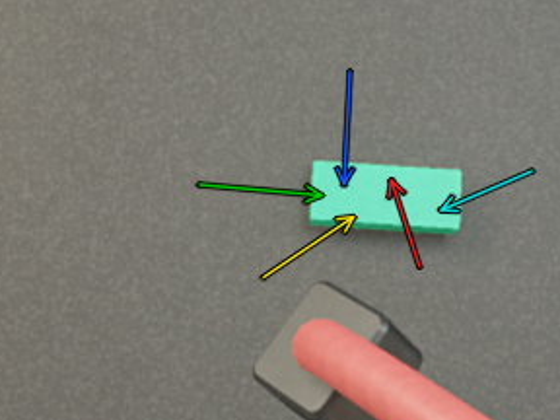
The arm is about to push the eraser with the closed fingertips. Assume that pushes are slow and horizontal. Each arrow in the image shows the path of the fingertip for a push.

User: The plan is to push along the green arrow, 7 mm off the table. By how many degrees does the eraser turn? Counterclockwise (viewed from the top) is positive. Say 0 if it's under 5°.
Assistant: 0
